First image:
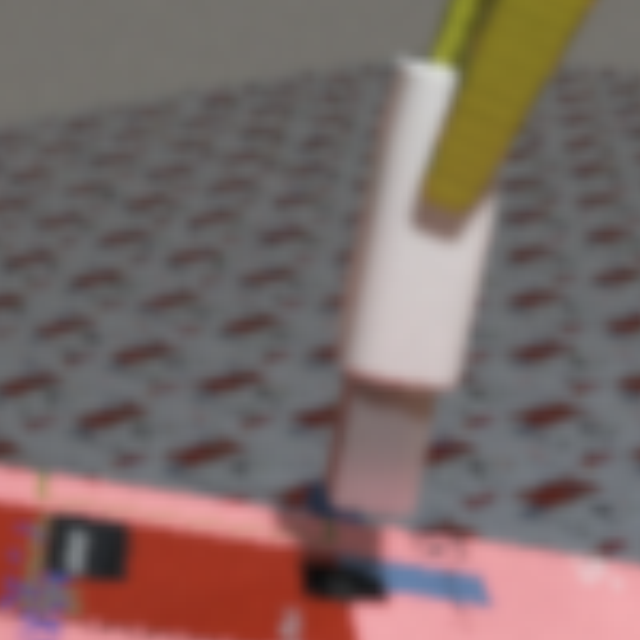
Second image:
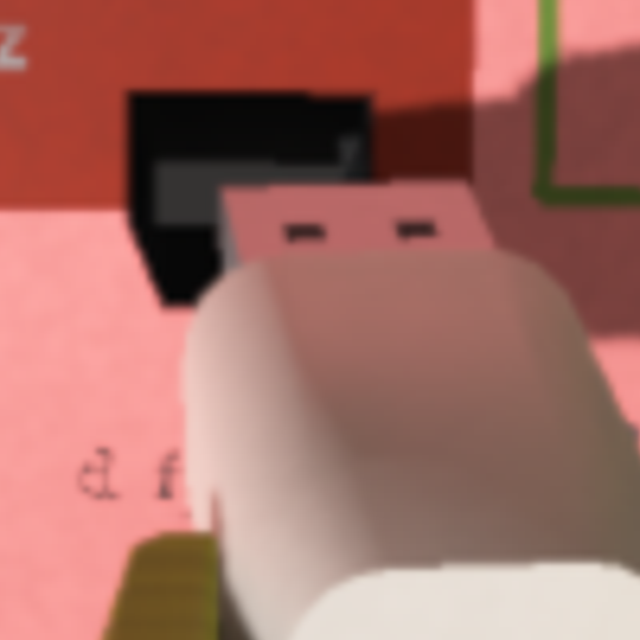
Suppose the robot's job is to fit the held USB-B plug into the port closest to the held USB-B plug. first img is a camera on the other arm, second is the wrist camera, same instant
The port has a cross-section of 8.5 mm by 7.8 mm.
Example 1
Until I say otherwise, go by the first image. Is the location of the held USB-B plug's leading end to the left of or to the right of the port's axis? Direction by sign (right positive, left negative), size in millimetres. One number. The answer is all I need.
1

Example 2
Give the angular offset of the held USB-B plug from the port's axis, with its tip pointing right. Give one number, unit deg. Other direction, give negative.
0.8

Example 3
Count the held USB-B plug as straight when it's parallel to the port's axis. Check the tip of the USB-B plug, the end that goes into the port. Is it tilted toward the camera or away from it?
Toward the camera

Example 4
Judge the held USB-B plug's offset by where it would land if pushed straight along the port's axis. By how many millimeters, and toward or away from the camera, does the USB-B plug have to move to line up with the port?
3 mm toward the camera.

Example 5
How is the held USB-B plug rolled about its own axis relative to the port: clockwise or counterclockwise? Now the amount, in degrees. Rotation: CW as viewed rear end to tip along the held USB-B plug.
Counterclockwise, 1.1°
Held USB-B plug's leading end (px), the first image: (367, 501)
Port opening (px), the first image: (343, 584)
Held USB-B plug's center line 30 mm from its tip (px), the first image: (436, 165)
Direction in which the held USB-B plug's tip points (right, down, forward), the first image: [-0.21, 0.93, 0.29]
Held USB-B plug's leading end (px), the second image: (343, 290)
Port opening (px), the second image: (249, 201)
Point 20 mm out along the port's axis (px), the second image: (253, 384)
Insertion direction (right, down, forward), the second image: [-0.03, -0.33, 0.94]
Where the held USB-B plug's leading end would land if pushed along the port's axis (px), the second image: (338, 231)
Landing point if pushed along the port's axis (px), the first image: (352, 572)

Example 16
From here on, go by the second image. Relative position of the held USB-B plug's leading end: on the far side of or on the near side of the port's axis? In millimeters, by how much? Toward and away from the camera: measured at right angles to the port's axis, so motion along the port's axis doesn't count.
Far side, 1 mm

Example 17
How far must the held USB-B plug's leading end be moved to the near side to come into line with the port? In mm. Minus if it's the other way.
1
